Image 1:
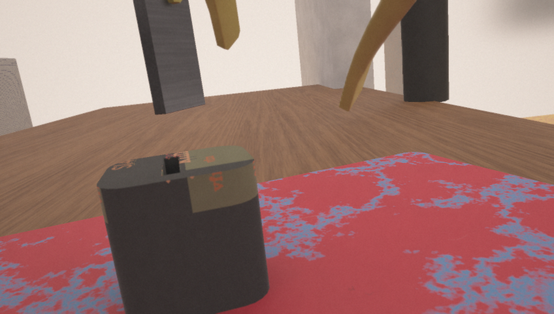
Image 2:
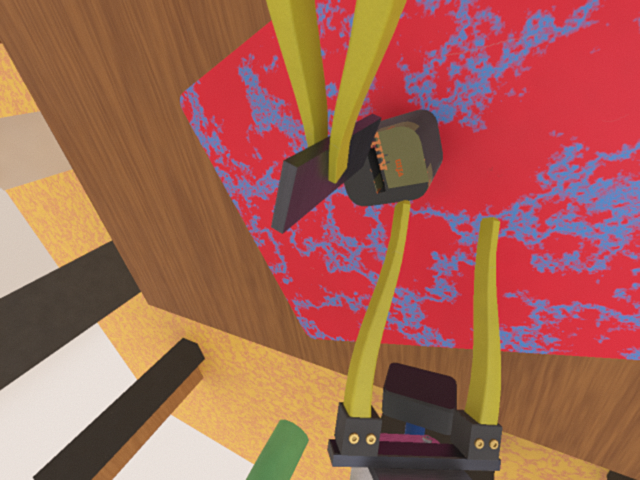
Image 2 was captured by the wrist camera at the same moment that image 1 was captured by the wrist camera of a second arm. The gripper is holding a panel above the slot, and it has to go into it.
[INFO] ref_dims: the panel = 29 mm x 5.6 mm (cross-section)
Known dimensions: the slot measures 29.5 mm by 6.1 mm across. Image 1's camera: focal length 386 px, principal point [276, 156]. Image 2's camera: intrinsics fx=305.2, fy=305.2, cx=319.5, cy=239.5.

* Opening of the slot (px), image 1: [171, 164]
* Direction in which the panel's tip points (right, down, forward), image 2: [0.48, -0.49, 0.73]
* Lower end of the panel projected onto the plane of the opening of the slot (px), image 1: [188, 151]
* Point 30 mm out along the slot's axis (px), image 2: [358, 188]
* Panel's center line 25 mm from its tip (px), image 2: [349, 154]
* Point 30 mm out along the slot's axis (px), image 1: [157, 86]
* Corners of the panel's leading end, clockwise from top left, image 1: [155, 114], [195, 105], [205, 104], [166, 114]
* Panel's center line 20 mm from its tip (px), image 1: [173, 62]

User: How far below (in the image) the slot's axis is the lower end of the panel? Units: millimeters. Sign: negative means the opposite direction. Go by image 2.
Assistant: -23.5

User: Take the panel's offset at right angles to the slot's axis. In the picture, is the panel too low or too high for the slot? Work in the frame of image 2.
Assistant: It's too high in the picture.

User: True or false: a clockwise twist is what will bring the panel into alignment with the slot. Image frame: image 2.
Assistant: False
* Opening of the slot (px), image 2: [376, 171]
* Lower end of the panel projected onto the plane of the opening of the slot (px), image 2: [378, 133]

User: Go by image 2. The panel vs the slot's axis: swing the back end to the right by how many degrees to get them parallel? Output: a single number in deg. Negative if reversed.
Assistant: 1
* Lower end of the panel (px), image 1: [182, 109]
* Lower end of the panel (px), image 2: [367, 141]
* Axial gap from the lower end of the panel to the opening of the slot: 18.7 mm
